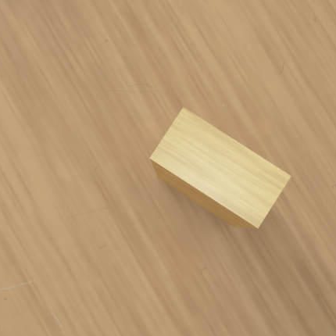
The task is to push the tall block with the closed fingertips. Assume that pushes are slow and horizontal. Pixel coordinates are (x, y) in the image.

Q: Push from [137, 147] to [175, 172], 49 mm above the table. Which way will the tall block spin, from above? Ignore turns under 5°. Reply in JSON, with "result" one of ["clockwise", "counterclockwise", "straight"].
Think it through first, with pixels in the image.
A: In the image, it goes mostly right.
The center of mass is at [212, 177].
The push's line passes below the center of mass.
Pushing right, below the center of mass, turns it counterclockwise.
Answer: {"result": "counterclockwise"}
